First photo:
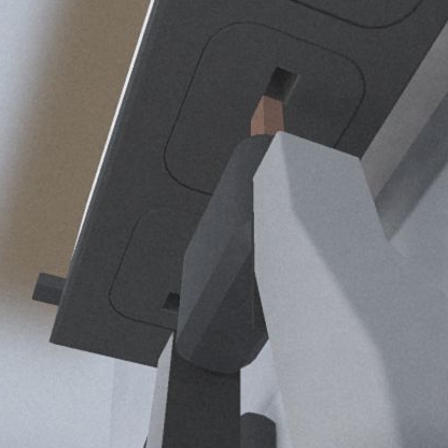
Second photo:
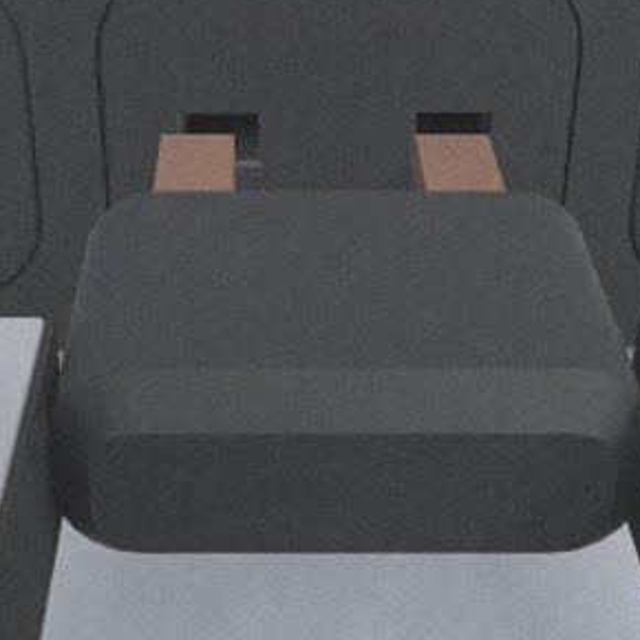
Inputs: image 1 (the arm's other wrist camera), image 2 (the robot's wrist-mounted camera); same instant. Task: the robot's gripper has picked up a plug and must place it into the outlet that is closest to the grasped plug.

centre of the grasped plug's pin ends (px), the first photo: (245, 151)
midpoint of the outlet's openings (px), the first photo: (260, 127)
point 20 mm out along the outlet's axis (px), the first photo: (262, 183)
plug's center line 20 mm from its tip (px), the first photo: (245, 213)
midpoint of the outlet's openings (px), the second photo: (336, 138)
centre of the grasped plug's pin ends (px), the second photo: (324, 153)
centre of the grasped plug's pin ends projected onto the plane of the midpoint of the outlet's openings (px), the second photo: (320, 110)
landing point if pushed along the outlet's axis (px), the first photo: (245, 128)
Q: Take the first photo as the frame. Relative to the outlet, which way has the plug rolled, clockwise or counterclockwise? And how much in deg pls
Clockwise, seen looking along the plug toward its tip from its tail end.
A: 0.4 degrees clockwise
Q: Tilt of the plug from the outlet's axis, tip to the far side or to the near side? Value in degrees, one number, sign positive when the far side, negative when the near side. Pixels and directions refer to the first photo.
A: 0.0
